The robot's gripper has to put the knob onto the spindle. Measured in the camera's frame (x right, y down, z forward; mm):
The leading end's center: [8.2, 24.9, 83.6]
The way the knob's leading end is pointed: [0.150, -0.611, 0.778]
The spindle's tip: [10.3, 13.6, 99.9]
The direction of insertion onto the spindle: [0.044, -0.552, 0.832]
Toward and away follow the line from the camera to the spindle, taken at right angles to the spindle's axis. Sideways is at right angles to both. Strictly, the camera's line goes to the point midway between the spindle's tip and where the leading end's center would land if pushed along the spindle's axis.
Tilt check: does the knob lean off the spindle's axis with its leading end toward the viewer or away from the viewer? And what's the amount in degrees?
Toward, 3.9°
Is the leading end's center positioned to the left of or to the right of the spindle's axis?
Left
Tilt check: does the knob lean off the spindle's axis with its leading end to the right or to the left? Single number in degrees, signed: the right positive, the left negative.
6.5
